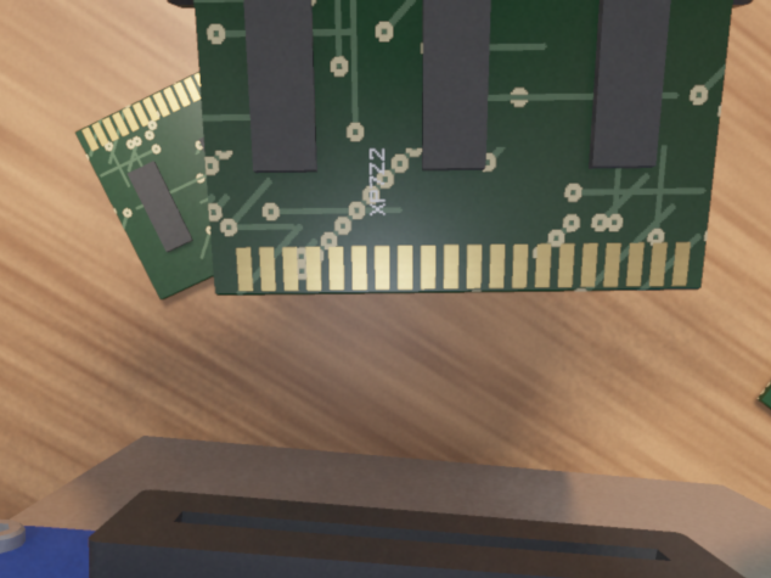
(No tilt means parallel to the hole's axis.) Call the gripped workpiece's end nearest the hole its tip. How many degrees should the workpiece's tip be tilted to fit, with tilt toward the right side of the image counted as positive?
-6°
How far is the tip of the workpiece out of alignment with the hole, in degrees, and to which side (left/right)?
6 degrees, right
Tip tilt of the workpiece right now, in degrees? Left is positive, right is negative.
-6°
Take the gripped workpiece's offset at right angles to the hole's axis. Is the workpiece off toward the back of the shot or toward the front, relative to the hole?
Toward the back
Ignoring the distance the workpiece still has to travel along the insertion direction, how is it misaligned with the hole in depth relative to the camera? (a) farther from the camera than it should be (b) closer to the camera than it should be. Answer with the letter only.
a
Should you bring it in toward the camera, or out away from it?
In toward the camera
